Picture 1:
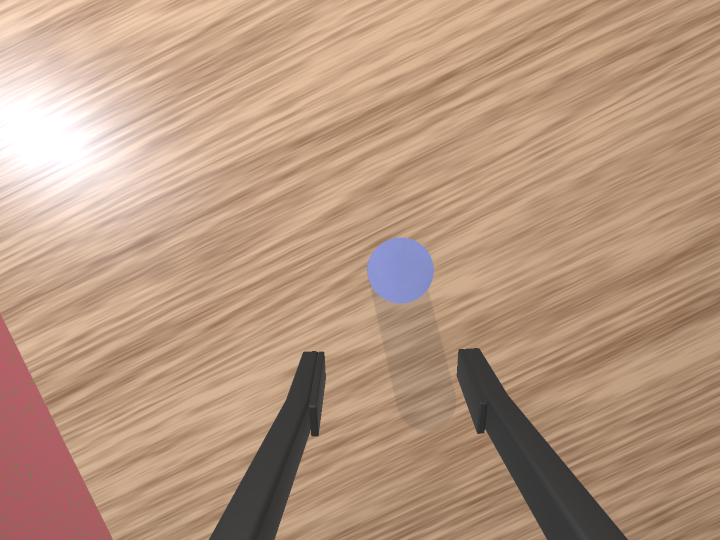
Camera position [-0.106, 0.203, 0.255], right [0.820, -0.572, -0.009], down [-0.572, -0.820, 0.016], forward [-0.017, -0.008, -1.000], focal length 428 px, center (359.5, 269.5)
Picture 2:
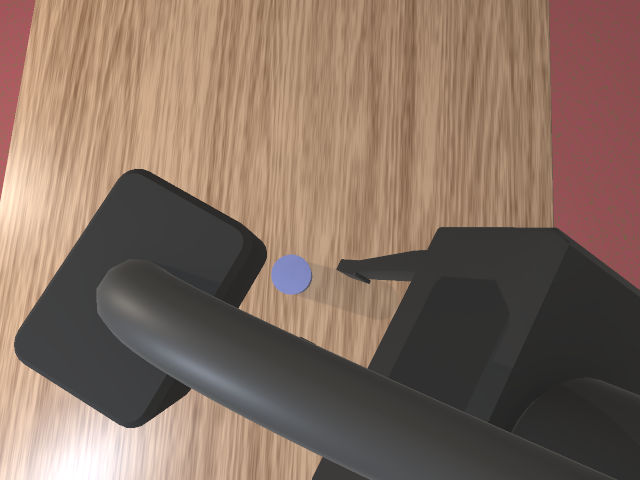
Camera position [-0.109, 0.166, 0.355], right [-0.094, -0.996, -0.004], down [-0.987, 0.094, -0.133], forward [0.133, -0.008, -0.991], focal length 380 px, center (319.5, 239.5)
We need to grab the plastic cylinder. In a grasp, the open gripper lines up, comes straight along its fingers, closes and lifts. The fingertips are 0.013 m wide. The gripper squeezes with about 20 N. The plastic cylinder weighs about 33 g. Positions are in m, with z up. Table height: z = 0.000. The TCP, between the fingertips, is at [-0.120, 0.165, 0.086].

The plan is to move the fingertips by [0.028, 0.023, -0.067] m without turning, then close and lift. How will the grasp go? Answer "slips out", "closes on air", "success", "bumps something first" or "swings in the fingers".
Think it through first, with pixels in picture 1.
Open fingertips: [354, 273] and [448, 271]
Their height above the table: 0.019 m
Way in: clear.
The fingers overlap it by 0.028 m from their tips.
Width at the pads: 0.032 m
Once gripped, the pads press on it head-on.
Weight: about 33 g
Center of mass: [397, 269]
The pads can hold that.
Answer: success

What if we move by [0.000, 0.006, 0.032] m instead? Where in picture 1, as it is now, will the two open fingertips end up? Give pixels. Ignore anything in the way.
[305, 373] and [468, 370]

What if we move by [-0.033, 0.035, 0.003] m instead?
[201, 340] and [335, 338]
